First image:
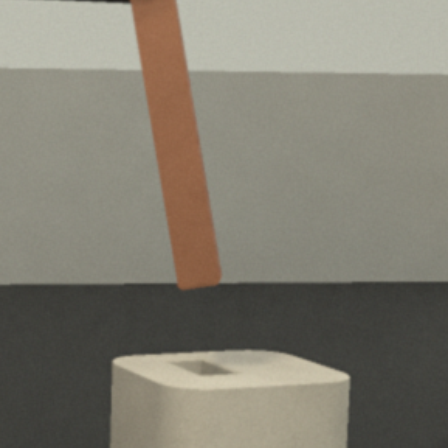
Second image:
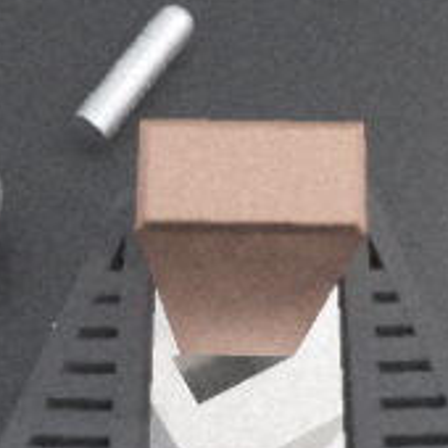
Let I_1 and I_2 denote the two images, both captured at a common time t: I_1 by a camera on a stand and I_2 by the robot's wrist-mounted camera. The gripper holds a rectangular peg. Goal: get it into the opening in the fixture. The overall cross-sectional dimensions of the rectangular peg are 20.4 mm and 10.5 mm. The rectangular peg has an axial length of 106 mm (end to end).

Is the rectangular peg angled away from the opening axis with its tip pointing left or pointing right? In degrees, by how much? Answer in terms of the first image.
Right, 11°

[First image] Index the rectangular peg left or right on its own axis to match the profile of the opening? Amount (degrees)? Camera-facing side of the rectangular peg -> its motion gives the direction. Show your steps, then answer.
Across its tip, its midline runs from (184, 287) to (218, 282)
Matched to the opening, that would run from (186, 287) to (216, 282)
So it's rolled about 30° left
=> Right, 30°

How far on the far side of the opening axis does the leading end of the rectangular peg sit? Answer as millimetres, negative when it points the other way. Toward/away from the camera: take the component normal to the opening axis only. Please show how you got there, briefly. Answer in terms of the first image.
The first image: tip at (201, 285), opening at (201, 366)
The second image: tip at (237, 326), opening at (231, 356)
Let g be the gap along the axis, d the offset away from the first image's camera, and s the offset to the right in the first image
s ≈ -0.8 mm
In the first image it looks 20.6 mm out along the axis: 0.98 g + 0.19 d = 20.6
In the second image it looks -0.3 mm across the axis (right is positive): -0.97 d - 0.26 s = -0.3
Solving: g = 20.9 mm, d = 0.5 mm
=> 0.5

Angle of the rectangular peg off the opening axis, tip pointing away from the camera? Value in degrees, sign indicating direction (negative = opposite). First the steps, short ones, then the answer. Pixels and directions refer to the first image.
If it were straight, the rectangular peg would be seen about 82° from end-on
It's seen about 87° from end-on
Its top leans 87 - 82 = 5° farther from the camera, so its tip points closer to the camera
=> -5

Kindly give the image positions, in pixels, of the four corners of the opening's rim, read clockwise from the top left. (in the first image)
(163, 360), (201, 358), (241, 373), (202, 375)

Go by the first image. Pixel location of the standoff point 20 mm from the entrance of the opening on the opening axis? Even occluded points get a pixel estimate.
(204, 288)

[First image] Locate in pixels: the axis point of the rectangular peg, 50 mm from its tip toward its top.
(168, 90)

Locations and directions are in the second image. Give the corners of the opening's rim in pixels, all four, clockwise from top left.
(170, 356), (263, 309), (291, 355), (198, 404)

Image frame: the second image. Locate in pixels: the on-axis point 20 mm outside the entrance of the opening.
(240, 324)

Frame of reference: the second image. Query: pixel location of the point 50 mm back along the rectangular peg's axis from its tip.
(242, 280)

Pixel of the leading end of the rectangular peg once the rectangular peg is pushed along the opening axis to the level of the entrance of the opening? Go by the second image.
(228, 360)

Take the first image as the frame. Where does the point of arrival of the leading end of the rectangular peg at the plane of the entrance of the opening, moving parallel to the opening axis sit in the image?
(198, 365)

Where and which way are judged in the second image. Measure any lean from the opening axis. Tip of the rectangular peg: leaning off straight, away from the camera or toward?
Away

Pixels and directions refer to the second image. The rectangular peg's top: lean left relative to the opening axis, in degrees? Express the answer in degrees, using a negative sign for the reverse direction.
1
